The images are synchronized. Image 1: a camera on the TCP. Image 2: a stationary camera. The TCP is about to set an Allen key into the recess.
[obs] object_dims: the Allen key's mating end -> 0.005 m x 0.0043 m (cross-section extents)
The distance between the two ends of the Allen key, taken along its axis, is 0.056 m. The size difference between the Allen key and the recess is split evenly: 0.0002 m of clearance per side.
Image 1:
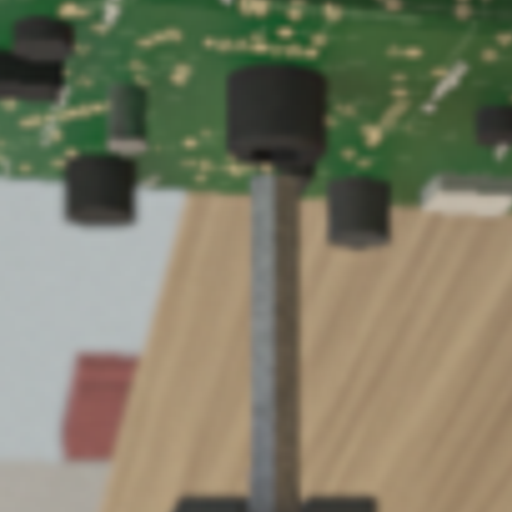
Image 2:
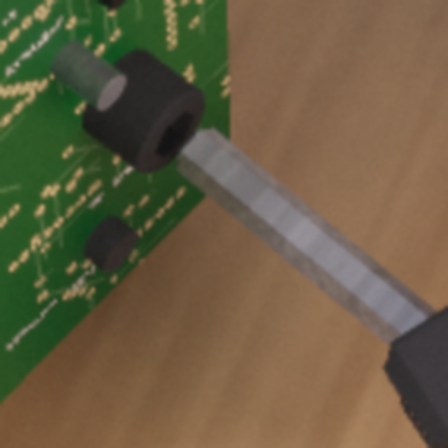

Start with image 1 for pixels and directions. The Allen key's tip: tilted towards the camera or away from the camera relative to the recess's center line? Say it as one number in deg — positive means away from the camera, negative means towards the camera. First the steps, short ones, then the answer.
If it were straight, the Allen key would be seen about 73° from end-on
It's seen about 76° from end-on
Its rear end leans 76 - 73 = 3° away from the camera, so its tip points towards the camera
=> -3
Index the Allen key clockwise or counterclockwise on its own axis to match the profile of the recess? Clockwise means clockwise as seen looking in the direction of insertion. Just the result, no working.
Clockwise
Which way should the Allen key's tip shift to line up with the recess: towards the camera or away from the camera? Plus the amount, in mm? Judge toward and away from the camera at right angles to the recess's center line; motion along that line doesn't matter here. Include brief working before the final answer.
Image 1: tip at (275, 178), recess at (276, 155)
Image 2: tip at (192, 146), recess at (174, 134)
Let g be the gap along the axis, d the offset away from image 1's camera, and s the offset to the right in image 1
s ≈ -0.1 mm
In image 1 it looks 2.0 mm out along the axis: 0.95 g + 0.3 d = 2.0
In image 2 it looks -0.1 mm across the axis (down is positive): 0.98 d + 0.2 s = -0.1
Solving: g = 2.1 mm, d = -0.1 mm
=> Away, 0.1 mm
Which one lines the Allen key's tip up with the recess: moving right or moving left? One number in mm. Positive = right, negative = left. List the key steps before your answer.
Tip at (275, 178), recess at (276, 155)
Gap along the axis ≈ 2.1 mm
Pushed straight in, it lands at (275, 155)
Its miss has a component of 1.4 px left
Scale that way ≈ 11.27 px/mm
Offset = 1.4 / 11.27 = 0.1 mm
=> 0.1
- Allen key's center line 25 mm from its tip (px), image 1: (275, 458)
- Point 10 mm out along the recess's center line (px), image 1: (275, 265)
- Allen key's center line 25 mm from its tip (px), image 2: (402, 320)
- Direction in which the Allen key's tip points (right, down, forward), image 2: [-0.75, -0.60, 0.30]
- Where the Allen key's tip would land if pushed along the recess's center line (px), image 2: (174, 133)
